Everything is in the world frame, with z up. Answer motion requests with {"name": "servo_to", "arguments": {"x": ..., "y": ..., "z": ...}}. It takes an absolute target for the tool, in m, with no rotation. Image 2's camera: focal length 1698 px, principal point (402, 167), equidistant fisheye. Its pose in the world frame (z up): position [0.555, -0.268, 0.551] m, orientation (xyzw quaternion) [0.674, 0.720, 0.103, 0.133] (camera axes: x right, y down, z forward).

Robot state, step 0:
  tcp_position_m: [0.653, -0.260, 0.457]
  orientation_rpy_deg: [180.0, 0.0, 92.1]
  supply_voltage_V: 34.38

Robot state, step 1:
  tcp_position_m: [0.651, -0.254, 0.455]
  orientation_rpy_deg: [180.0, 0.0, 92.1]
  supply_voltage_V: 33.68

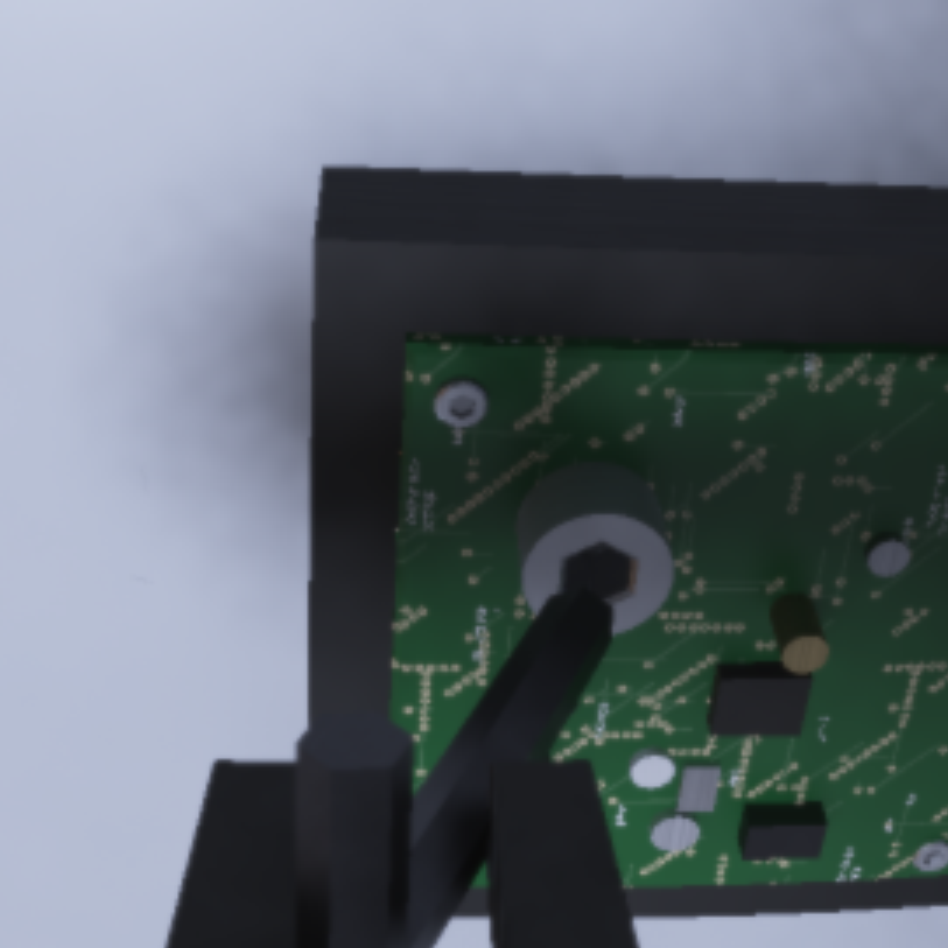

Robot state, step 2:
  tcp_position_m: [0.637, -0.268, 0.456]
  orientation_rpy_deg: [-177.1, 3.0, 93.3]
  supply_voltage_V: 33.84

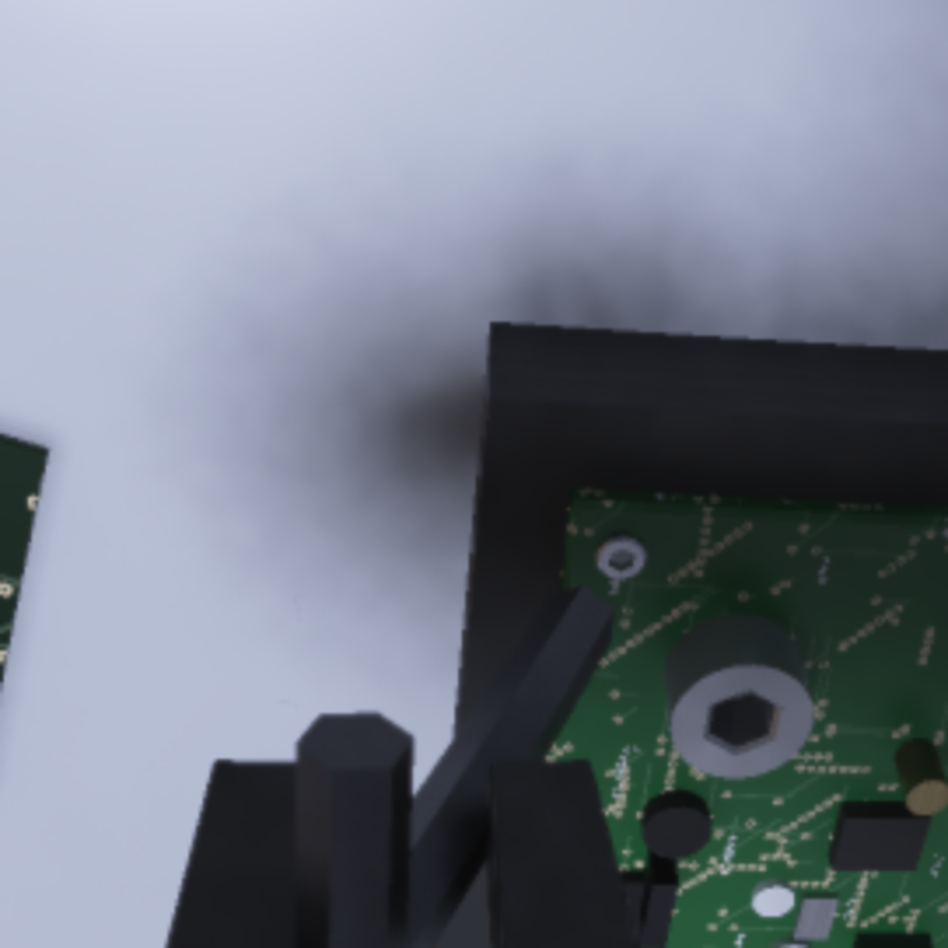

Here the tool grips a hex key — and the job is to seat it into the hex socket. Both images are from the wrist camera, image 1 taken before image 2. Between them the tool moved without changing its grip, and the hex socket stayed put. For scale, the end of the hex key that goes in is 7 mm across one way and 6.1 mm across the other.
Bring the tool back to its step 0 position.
{"name": "servo_to", "arguments": {"x": 0.653, "y": -0.260, "z": 0.457}}
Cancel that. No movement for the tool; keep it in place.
{"name": "servo_to", "arguments": {"x": 0.637, "y": -0.268, "z": 0.456}}
